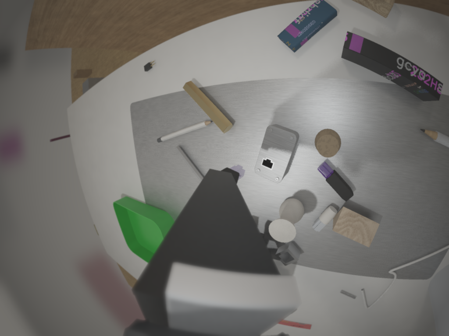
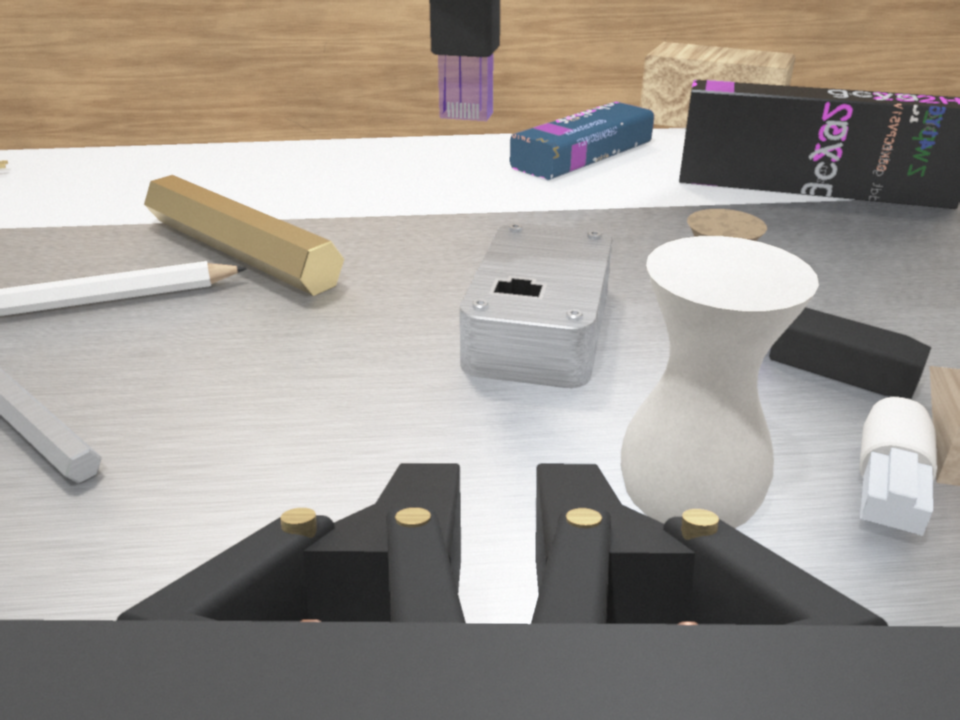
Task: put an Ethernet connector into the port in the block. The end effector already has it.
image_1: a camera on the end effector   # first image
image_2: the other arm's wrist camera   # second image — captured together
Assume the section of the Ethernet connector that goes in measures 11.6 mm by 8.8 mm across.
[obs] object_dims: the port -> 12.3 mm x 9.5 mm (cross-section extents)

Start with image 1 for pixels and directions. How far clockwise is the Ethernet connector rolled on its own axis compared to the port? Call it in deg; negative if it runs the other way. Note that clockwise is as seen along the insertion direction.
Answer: 0
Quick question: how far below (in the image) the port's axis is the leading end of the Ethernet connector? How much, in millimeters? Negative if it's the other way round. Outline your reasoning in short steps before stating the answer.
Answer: Tip at [239, 170], port at [267, 164]
Gap along the axis ≈ 44.9 mm
Pushed straight in, it lands at [256, 159]
Its miss has a component of 3.1 px up in the image
Scale that way ≈ 0.84 px/mm
Offset = 3.1 / 0.84 = 3.7 mm
Final answer: -3.7
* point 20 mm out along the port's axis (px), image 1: [261, 169]
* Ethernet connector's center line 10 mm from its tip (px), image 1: [234, 173]
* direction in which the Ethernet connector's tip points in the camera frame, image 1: [0.50, -0.28, 0.82]
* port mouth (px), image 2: [518, 288]
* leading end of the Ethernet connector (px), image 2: [466, 116]
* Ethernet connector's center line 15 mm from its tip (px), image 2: [465, 50]
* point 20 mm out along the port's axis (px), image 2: [520, 218]
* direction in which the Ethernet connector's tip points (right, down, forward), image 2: [0.00, 0.84, 0.54]
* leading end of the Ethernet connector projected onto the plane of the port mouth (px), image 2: [467, 283]
